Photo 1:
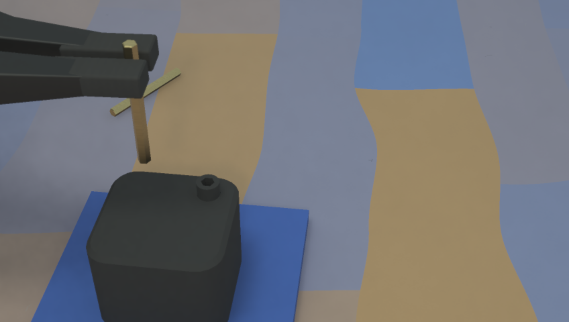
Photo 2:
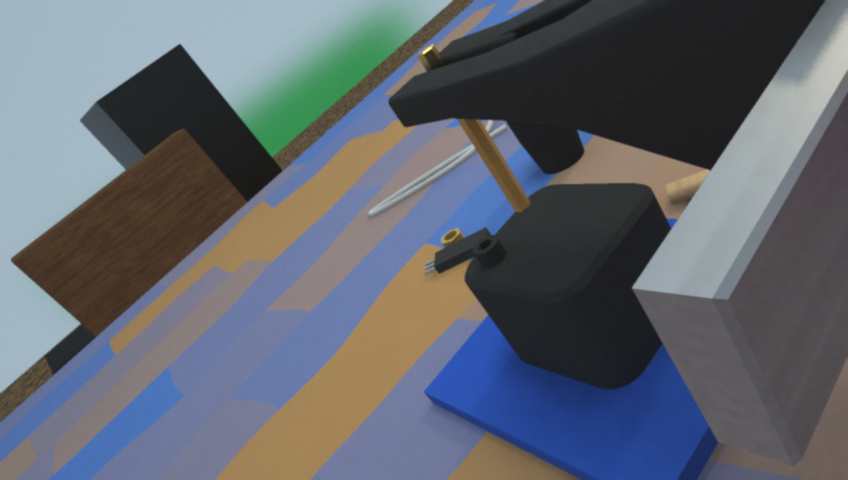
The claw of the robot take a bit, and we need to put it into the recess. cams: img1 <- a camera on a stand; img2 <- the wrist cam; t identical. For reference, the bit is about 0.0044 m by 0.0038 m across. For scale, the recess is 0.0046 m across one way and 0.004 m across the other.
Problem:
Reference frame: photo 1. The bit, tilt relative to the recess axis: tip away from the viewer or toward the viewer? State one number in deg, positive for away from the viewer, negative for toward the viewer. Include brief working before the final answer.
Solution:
Tip at (144, 160)
30 mm back along its center line: (134, 84)
If it were straight, that would be at (133, 83)
The difference has a component of 0.6 px toward the viewer
At about 1.86 px/mm, that's 0.6 / 1.86 = 0.3 mm
Its top leans asin(0.3 / 30) = 1° that way, so its tip points away from the viewer
So: 1
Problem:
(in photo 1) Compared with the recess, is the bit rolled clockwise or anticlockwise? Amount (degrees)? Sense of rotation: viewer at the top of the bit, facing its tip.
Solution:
Anticlockwise, 2°
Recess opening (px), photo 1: (207, 181)
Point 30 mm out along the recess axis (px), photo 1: (202, 109)
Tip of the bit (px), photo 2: (523, 207)
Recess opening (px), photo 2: (484, 244)
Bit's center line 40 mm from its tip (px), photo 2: (435, 66)
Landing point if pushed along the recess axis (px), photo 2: (543, 239)
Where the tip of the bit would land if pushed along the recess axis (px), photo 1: (148, 184)
